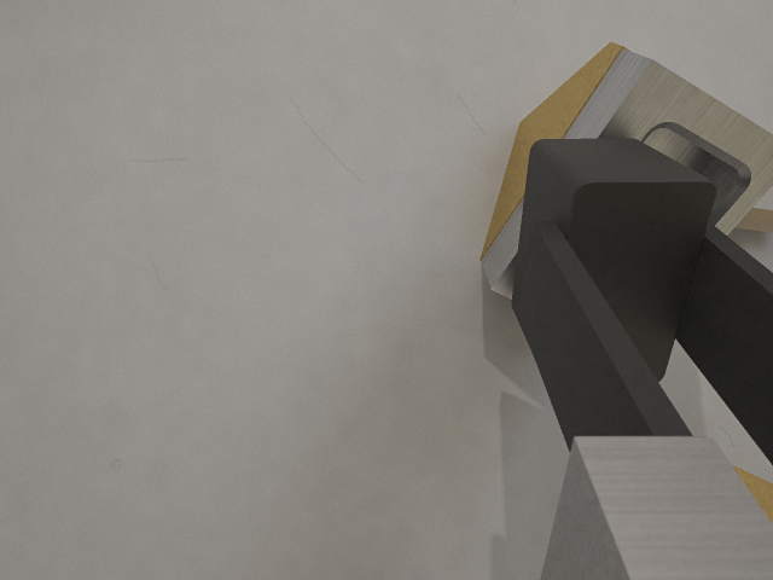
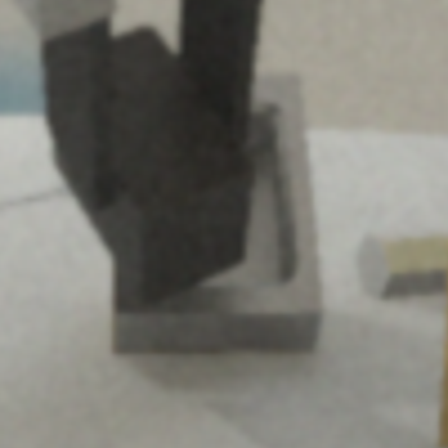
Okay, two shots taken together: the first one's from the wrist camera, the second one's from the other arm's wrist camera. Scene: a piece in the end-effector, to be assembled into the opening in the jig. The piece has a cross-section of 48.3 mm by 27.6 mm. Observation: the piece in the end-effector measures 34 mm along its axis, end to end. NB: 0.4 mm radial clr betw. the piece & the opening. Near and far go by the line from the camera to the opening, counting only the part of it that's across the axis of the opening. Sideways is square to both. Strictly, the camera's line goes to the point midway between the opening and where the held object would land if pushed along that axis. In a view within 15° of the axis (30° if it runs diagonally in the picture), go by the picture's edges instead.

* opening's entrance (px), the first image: (641, 232)
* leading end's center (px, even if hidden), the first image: (572, 231)
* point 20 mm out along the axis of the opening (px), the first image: (674, 267)
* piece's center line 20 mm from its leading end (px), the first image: (599, 264)
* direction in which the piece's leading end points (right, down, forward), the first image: [-0.02, -0.47, 0.88]
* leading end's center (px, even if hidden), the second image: (146, 208)
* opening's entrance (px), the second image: (223, 189)
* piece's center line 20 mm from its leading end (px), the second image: (147, 155)
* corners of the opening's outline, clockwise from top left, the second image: (160, 107), (276, 107), (290, 278), (166, 279)
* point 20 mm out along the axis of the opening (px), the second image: (228, 140)
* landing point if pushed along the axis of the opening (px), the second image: (146, 216)
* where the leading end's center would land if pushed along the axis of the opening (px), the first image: (568, 226)

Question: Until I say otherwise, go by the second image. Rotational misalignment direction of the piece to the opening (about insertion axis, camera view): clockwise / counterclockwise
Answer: counterclockwise

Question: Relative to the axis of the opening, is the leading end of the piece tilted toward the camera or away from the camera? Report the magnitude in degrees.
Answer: 2.8° toward

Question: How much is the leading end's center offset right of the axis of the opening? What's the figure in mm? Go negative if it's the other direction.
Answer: -17.7

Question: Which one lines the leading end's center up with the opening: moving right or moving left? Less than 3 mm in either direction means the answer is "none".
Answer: right

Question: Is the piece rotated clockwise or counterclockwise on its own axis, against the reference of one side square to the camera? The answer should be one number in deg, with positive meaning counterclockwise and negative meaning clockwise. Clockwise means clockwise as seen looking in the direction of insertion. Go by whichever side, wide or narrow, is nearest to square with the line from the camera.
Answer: 28.8

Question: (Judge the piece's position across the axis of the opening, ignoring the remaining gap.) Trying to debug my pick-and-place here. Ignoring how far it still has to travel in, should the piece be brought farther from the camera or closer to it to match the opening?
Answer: Farther

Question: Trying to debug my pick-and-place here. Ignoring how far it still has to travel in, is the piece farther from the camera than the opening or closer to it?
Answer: Closer
